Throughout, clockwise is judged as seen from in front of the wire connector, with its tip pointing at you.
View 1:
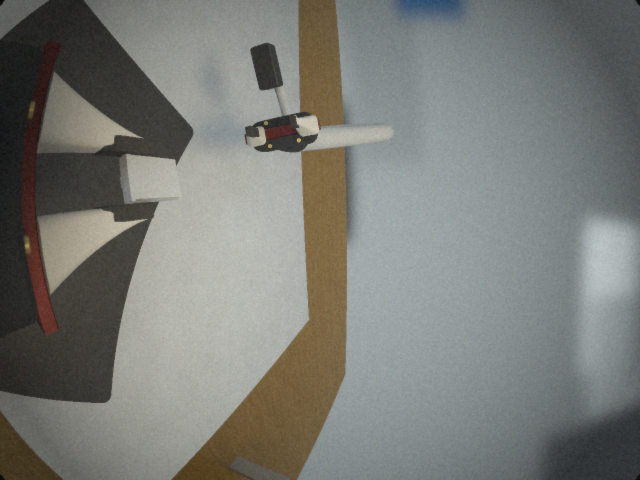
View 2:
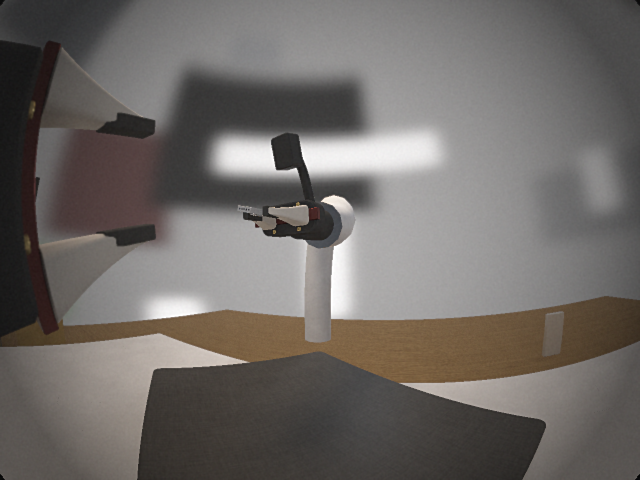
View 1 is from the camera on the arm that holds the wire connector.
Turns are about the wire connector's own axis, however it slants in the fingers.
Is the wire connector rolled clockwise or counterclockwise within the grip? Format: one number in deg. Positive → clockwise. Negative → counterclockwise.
+14
